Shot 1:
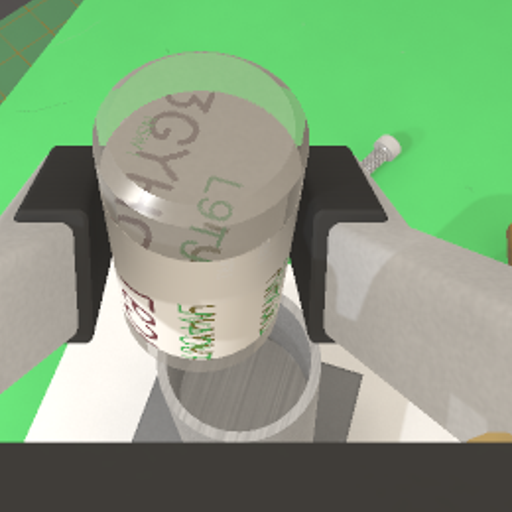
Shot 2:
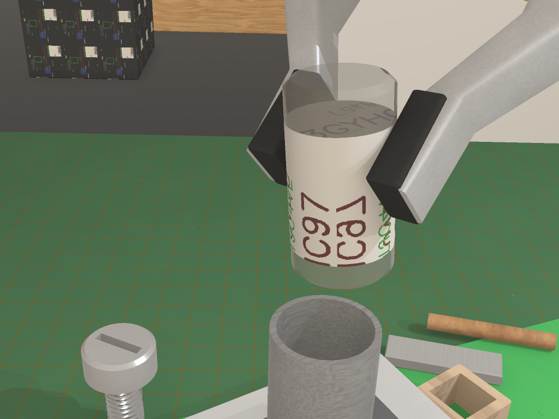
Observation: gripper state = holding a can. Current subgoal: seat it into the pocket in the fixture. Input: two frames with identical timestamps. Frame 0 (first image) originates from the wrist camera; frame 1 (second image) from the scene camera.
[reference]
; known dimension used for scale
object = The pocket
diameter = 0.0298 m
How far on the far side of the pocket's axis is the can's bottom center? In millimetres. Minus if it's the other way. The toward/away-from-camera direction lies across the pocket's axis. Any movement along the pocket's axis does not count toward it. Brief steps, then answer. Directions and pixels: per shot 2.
Shot 2: bottom at [342, 265], pocket at [325, 327]
Shot 1: bottom at [200, 300], pocket at [238, 357]
Let g be the gap along the axis, d the offset away from shot 2's camera, and s the offset to the right in shot 2
s ≈ 3.5 mm
In shot 2 it looks 17.3 mm out along the axis: 0.79 g + 0.61 d - 0.01 s = 17.3
In shot 1 it looks 10.9 mm out along the axis: 0.33 g - 0.84 d - 0.43 s = 10.9
Solving: g = 25.6 mm, d = -4.7 mm
Answer: -4.7
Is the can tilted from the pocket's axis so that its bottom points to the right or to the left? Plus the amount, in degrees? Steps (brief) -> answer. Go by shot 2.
Bottom at [342, 265]
50 mm back along its center line: [339, 90]
If it were straight, that would be at [356, 93]
The difference has a component of 17.1 px to the left
At about 4.1 px/mm, that's 17.1 / 4.1 = 4.2 mm
Its tail end leans asin(4.2 / 50) = 5° that way, so its bottom points to the right
Answer: right, 5°
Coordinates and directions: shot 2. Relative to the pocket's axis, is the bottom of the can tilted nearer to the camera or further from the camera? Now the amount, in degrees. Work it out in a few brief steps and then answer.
If it were straight, the can would be seen about 57° from end-on
It's seen about 59° from end-on
Its tail end leans 59 - 57 = 2° further from the camera, so its bottom points nearer to the camera
Answer: nearer, 2°
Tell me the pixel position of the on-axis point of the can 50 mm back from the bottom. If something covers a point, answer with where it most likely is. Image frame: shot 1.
[200, 141]
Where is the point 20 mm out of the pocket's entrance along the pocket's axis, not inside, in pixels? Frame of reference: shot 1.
[232, 321]
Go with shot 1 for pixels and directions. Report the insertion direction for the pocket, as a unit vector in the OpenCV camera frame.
[0.09, 0.55, 0.83]
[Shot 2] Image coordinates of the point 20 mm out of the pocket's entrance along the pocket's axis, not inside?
[329, 271]
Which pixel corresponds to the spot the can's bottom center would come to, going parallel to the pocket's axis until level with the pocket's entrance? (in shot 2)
[336, 338]
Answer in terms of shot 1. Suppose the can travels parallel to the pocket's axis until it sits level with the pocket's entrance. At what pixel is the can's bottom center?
[211, 349]
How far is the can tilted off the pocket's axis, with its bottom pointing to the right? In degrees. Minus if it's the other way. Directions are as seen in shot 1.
-5
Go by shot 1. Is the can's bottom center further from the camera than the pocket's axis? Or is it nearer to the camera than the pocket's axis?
further
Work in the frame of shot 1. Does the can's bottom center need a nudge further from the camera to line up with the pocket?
no
